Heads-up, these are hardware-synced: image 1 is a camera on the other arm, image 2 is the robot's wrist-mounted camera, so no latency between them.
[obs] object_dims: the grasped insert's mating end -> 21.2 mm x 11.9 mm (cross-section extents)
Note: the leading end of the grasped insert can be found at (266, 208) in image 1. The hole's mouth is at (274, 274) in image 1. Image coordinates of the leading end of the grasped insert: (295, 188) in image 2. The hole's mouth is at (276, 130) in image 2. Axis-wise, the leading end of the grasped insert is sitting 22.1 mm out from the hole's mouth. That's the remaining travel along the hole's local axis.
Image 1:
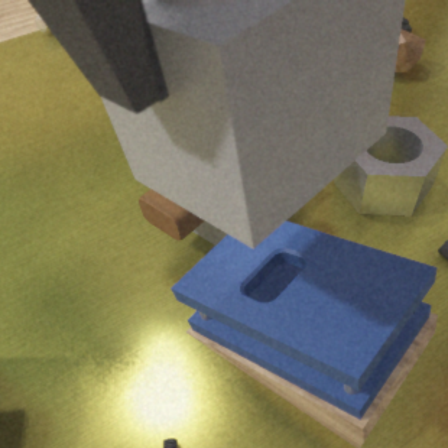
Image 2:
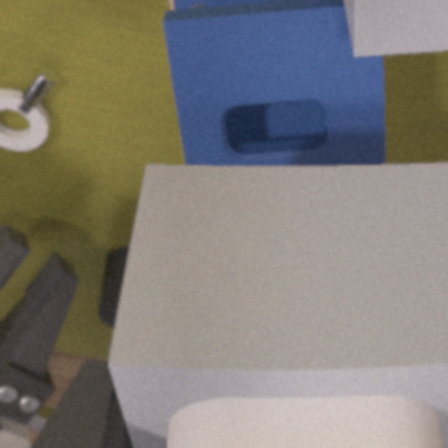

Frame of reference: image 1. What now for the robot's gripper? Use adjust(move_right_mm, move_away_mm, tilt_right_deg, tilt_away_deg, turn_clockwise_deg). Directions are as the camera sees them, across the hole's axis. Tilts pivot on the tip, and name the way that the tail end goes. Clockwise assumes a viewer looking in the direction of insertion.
adjust(-2.3, -2.5, -5, 6, -5)
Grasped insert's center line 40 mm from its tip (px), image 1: (247, 47)
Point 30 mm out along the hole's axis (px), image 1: (253, 189)
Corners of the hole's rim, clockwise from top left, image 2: (222, 109), (325, 101), (328, 150), (229, 158)
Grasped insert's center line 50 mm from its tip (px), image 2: (303, 420)
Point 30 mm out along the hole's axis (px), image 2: (278, 215)
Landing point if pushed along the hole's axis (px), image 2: (292, 128)
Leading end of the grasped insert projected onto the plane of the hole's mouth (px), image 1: (280, 267)

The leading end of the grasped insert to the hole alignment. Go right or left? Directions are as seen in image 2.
Left

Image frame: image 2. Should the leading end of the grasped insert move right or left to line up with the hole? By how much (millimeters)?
Left, 3.4 mm
